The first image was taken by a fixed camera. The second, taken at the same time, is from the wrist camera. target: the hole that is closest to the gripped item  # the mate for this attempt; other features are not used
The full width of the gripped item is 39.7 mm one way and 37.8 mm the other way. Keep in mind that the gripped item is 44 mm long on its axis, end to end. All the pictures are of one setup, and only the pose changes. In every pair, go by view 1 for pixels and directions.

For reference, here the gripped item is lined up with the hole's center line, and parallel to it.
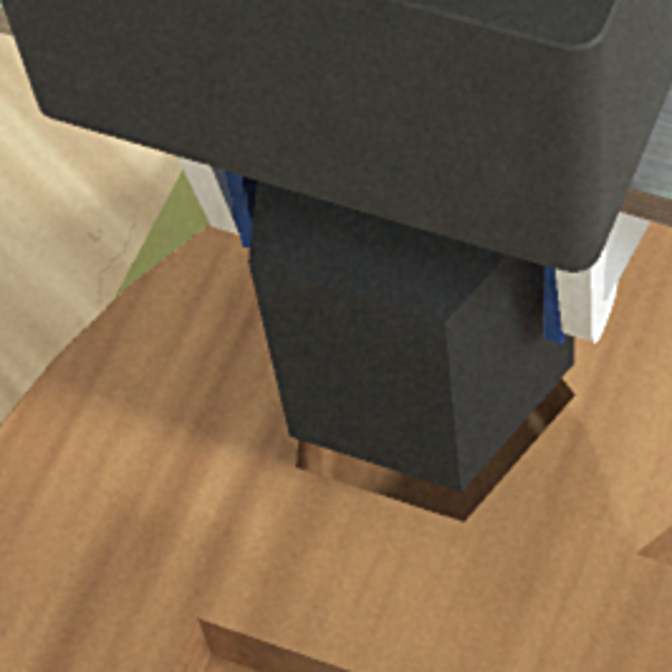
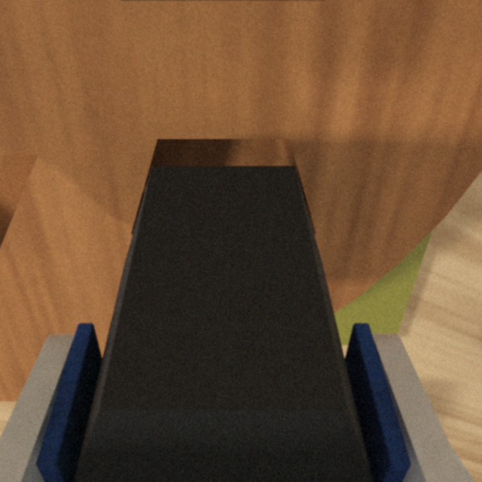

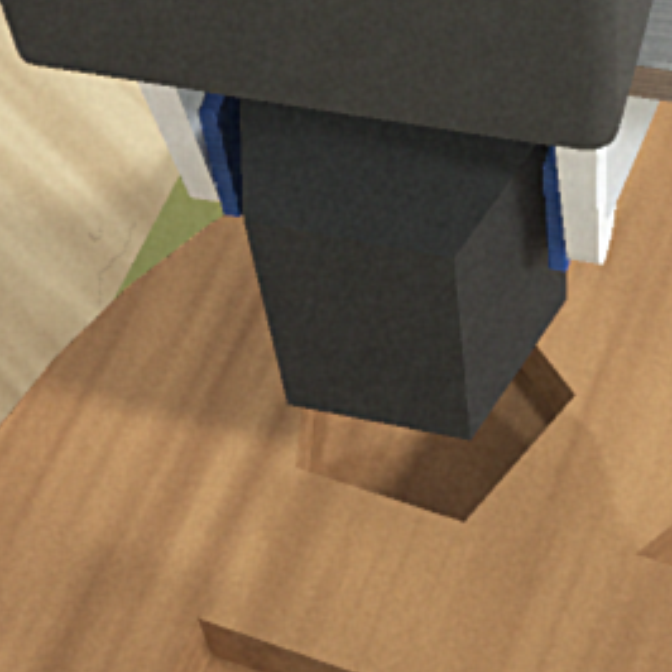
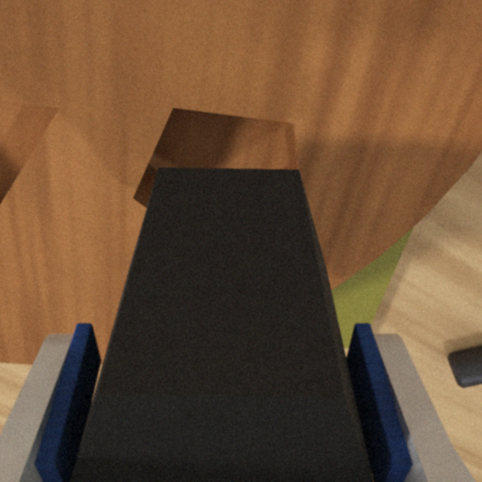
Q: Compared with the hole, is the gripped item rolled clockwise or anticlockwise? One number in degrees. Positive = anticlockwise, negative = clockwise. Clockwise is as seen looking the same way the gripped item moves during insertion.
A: 7
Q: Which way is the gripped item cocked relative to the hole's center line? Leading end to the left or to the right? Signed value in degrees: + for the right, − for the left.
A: 0
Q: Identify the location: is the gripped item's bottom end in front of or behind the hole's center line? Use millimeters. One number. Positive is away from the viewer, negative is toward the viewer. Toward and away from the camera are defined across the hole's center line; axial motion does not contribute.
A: 2.4
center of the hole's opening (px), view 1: [424, 391]
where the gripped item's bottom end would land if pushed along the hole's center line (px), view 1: [418, 377]

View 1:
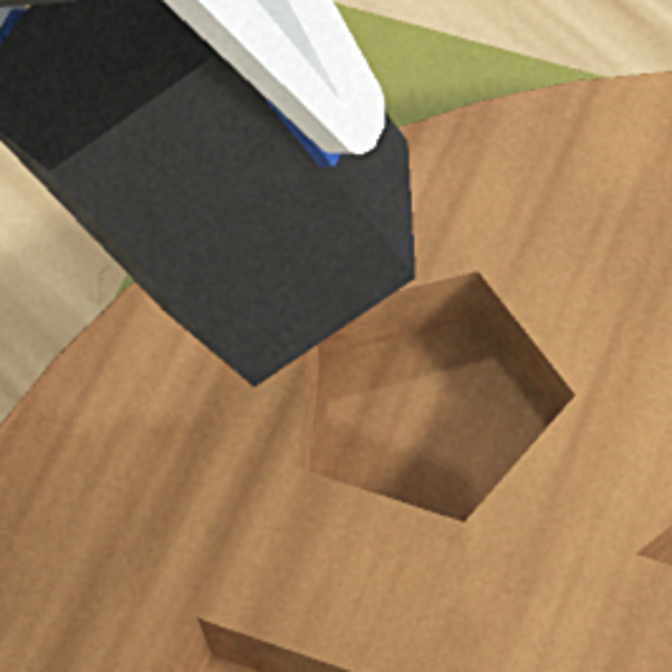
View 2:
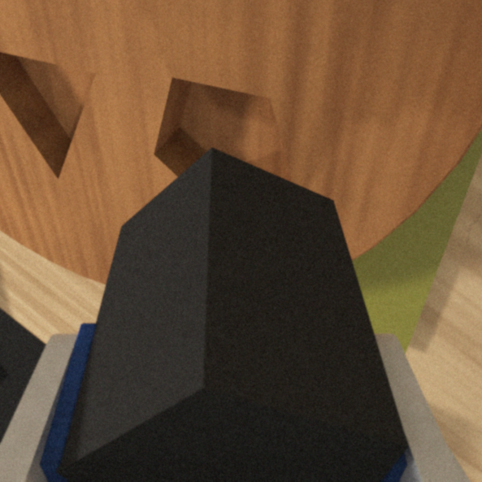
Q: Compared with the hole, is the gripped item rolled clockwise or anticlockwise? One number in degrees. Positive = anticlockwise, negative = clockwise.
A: -27
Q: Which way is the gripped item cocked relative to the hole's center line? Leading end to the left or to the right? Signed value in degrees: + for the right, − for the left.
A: 23
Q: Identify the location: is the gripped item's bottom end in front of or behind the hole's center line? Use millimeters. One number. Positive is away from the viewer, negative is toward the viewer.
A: 7.9
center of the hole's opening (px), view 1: [424, 391]
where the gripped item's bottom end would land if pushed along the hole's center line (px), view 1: [318, 358]

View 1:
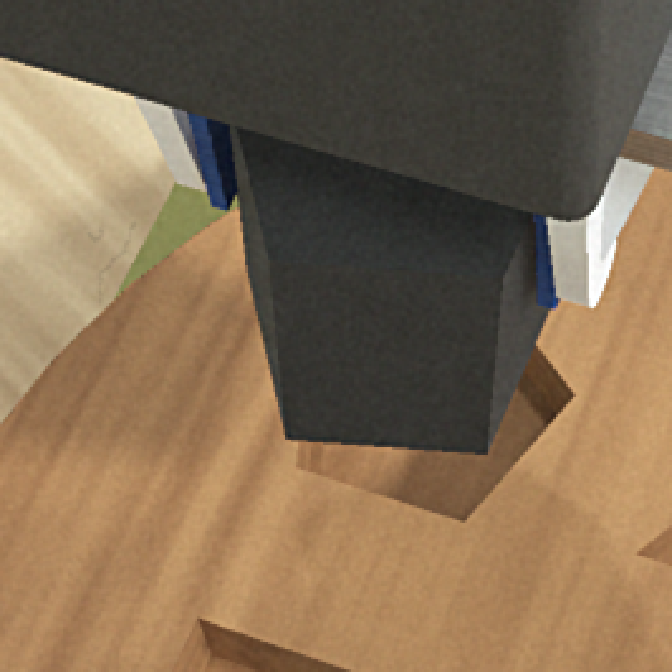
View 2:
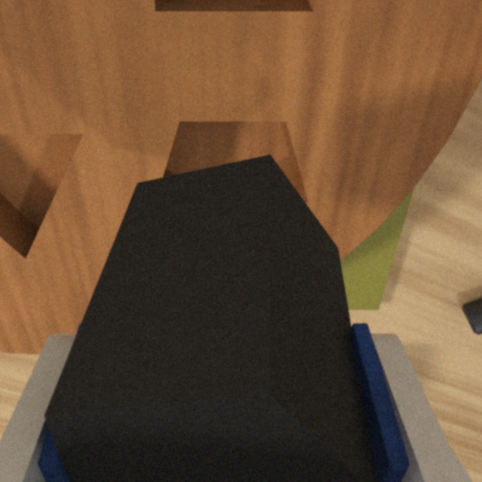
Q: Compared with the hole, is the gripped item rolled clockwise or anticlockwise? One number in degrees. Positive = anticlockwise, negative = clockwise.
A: 17
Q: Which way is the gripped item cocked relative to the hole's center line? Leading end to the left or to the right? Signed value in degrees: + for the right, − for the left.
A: -4
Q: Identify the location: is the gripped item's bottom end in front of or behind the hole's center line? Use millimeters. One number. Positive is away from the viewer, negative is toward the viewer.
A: -7.1
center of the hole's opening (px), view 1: [424, 391]
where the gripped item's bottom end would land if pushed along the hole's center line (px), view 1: [412, 438]

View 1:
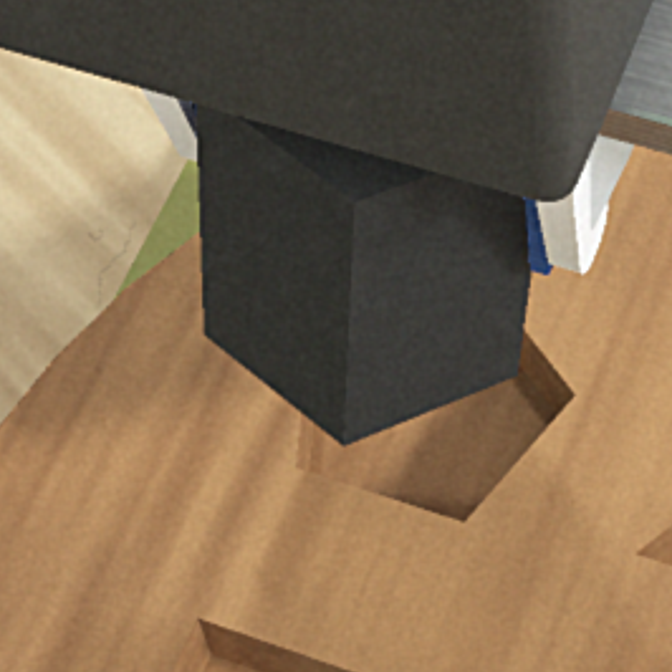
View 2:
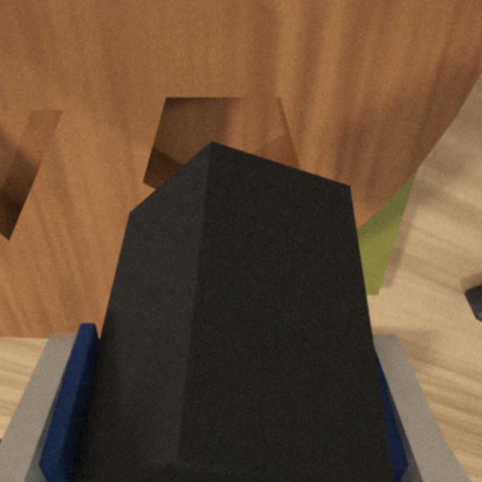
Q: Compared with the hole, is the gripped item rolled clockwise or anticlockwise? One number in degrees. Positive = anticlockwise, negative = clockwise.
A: -22
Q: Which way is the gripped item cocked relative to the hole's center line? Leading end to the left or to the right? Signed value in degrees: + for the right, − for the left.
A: -7
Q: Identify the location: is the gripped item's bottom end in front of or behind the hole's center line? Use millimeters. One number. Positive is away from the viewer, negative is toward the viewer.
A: -3.5
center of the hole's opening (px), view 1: [424, 391]
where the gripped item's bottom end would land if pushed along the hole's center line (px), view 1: [383, 419]

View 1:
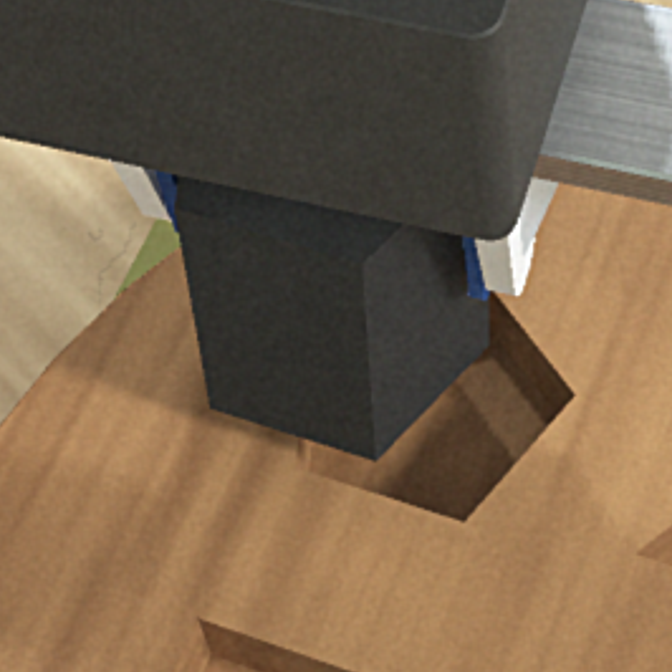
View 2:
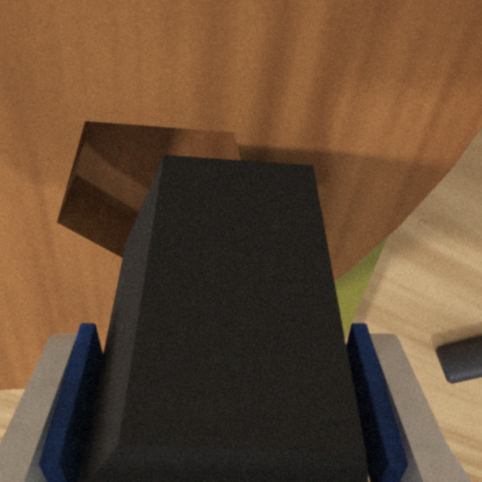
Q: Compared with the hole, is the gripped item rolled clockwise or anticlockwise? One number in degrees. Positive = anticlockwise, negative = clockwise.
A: 0
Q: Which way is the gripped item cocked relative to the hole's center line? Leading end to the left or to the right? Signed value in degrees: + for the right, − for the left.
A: -3
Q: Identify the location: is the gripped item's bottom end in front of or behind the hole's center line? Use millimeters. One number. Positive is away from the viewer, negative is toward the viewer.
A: 8.5
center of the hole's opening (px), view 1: [424, 391]
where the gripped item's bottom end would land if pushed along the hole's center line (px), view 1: [341, 350]
